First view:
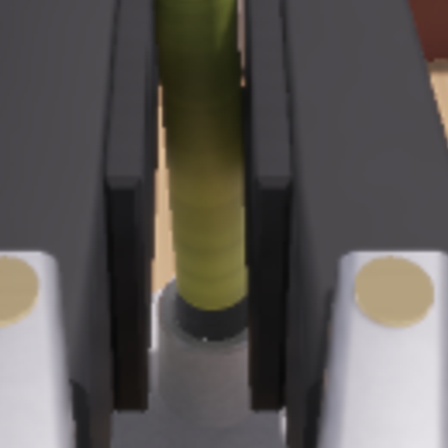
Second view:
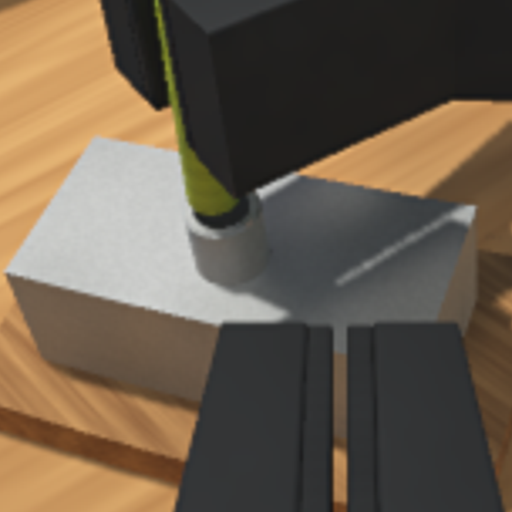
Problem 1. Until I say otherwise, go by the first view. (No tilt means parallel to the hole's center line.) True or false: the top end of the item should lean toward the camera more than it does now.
False

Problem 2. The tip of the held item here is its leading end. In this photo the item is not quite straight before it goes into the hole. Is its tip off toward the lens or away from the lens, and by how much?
Away from the lens, 2°

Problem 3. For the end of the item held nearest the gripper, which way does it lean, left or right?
left

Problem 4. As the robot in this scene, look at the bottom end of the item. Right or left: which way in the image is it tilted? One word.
right

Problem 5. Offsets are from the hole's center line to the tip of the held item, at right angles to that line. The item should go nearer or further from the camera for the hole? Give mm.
Nearer, 0.7 mm.

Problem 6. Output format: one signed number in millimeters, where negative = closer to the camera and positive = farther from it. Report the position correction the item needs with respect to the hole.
-0.7

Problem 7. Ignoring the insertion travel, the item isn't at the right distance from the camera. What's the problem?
It's too far from the camera.
